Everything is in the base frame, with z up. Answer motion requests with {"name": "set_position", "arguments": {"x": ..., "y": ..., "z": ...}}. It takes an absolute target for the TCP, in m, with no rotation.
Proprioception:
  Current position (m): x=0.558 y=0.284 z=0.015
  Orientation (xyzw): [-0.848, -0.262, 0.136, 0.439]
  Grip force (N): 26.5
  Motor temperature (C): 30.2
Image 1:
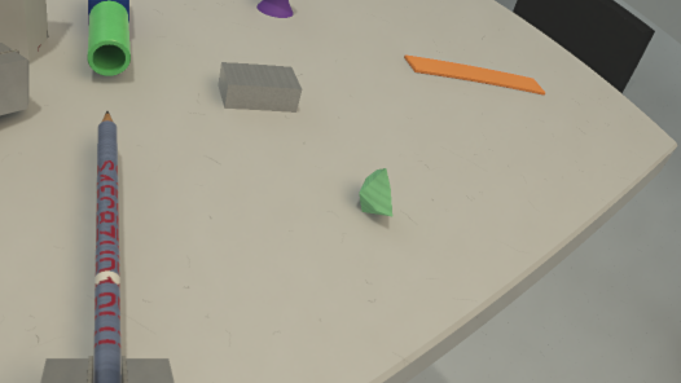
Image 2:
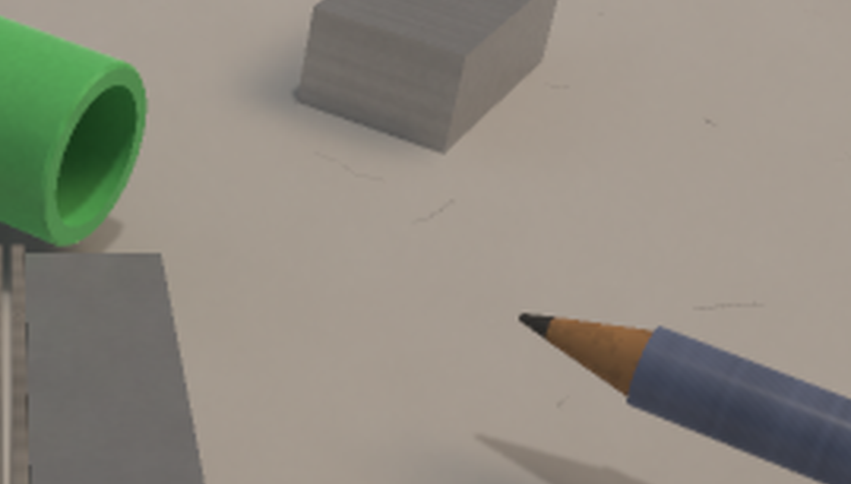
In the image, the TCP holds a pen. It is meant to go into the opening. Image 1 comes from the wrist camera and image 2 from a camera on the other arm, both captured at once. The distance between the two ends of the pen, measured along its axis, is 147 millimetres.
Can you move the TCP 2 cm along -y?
{"name": "set_position", "arguments": {"x": 0.558, "y": 0.264, "z": 0.015}}
